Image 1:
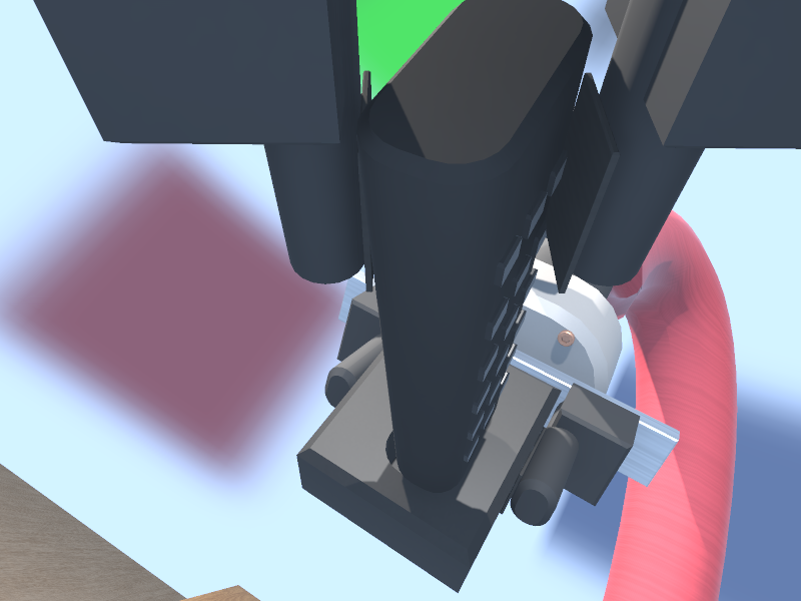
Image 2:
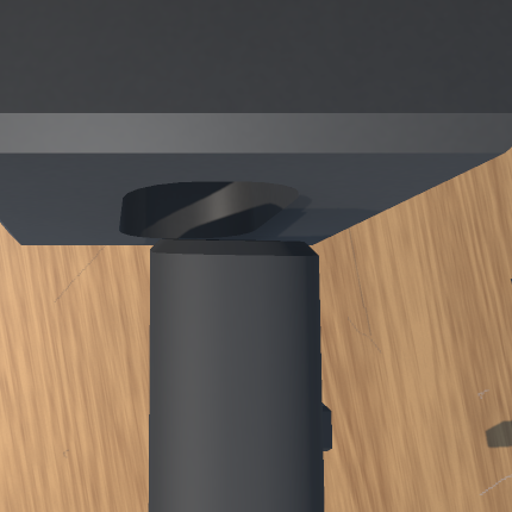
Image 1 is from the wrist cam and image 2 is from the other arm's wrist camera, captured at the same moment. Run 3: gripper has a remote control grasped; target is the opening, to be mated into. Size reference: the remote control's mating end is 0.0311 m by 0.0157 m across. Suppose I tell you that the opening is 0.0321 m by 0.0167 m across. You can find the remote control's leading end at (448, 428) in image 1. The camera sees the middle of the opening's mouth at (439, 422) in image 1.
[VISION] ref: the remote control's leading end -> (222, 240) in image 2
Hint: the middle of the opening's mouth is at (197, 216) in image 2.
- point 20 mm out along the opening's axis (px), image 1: (450, 376)
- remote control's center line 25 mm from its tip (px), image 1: (453, 381)
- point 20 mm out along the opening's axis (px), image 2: (204, 412)
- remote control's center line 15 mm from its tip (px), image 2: (223, 380)
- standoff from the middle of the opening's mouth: 2 mm
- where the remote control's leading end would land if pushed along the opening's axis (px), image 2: (221, 218)
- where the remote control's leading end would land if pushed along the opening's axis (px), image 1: (447, 433)

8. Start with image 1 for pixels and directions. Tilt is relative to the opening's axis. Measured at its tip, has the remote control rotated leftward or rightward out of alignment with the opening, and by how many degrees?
Rightward, 3°

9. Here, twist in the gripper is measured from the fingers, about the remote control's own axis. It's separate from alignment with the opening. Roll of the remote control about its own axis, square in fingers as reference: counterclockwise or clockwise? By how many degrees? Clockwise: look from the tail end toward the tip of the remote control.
29° clockwise

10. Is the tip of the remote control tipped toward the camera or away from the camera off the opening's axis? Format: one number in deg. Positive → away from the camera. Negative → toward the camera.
8

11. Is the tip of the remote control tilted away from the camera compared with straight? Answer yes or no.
yes

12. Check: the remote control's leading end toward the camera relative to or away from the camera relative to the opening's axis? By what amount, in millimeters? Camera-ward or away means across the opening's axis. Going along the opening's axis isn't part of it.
2 mm toward

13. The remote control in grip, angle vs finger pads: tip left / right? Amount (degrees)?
3° right

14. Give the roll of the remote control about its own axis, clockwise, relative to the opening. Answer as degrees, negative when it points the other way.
-3

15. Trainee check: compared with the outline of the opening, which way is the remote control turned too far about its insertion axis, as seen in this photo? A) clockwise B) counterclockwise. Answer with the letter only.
B

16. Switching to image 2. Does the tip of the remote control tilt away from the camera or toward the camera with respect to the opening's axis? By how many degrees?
9° toward

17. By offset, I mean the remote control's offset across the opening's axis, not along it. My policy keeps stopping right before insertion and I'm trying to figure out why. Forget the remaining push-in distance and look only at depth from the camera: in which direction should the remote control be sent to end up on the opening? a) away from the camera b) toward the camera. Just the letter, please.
b

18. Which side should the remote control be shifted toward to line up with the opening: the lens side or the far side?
the lens side
